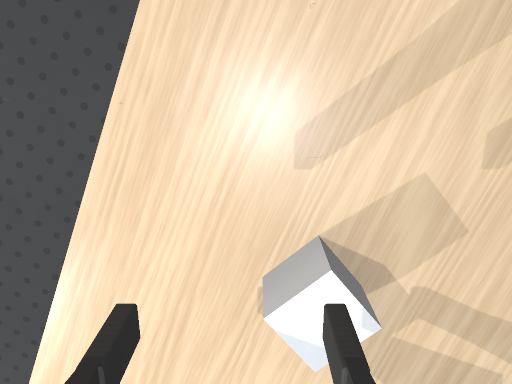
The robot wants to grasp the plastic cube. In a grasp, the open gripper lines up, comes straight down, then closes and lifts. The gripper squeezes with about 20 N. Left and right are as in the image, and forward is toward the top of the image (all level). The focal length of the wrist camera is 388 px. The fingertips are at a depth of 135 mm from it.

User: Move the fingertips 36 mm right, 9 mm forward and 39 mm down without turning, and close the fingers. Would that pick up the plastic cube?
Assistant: No.
